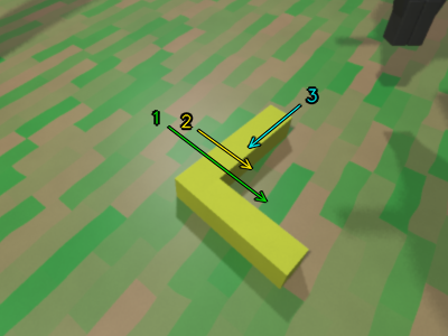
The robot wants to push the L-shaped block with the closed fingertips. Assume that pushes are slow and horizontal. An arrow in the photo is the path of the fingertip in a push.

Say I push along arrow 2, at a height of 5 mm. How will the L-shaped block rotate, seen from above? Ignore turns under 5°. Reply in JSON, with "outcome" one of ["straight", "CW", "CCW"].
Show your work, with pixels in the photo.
The push goes from [198, 130] to [250, 168].
In the photo, it goes mostly right.
The center of mass is at [240, 181].
The push's line passes above the center of mass.
Pushing right, above the center of mass, turns it clockwise.
Answer: {"outcome": "CW"}
